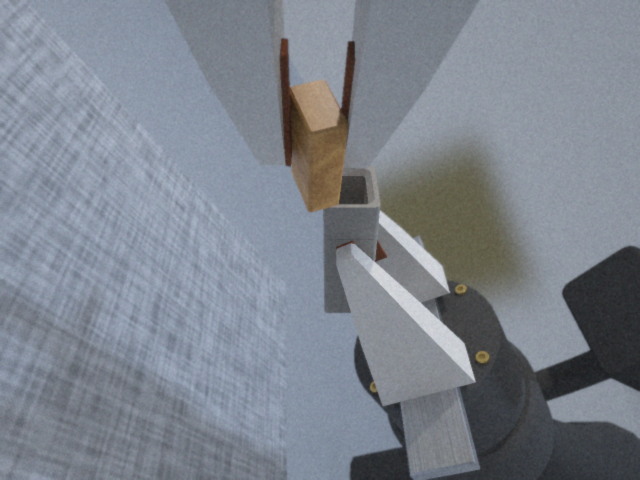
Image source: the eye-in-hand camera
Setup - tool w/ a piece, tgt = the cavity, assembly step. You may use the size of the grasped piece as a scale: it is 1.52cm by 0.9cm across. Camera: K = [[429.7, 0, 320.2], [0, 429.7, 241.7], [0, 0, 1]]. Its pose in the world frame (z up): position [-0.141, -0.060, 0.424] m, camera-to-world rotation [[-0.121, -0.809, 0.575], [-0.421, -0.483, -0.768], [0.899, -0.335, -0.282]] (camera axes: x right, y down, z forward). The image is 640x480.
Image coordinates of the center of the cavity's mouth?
(350, 185)
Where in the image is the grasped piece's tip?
(314, 188)
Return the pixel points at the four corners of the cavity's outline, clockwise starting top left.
(333, 171), (365, 171), (369, 200), (333, 200)
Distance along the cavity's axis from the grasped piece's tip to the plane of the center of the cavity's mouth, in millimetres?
6 mm
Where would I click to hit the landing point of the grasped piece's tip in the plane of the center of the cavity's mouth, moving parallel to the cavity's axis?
(315, 204)
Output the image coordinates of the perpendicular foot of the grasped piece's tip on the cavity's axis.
(351, 169)
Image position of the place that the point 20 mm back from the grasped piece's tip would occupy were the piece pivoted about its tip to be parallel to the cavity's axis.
(313, 120)
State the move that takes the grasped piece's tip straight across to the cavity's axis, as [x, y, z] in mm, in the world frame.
[8.3, -7.0, 9.6]
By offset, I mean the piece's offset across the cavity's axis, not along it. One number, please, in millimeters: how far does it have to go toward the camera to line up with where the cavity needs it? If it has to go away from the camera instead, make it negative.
-10 mm
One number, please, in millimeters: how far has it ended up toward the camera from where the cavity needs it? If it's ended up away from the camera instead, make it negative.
+10 mm
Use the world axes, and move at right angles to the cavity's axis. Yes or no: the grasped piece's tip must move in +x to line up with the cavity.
Yes
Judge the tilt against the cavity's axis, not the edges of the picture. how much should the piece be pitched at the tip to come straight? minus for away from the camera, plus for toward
+20.1°
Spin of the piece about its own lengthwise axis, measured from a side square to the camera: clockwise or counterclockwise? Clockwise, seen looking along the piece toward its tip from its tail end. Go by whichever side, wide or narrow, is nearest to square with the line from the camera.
Counterclockwise
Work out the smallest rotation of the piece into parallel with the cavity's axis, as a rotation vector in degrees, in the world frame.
[0, 9, -18]
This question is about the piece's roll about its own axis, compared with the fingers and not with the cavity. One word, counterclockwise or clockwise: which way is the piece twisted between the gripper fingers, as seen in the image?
counterclockwise
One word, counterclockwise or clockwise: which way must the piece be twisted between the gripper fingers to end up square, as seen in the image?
clockwise
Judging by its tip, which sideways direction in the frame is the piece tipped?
Left
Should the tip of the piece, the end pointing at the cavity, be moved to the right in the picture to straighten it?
Yes
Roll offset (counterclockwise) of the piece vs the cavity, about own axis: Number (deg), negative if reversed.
+21.4
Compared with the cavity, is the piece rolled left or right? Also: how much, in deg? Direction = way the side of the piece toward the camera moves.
Right, 21.4°
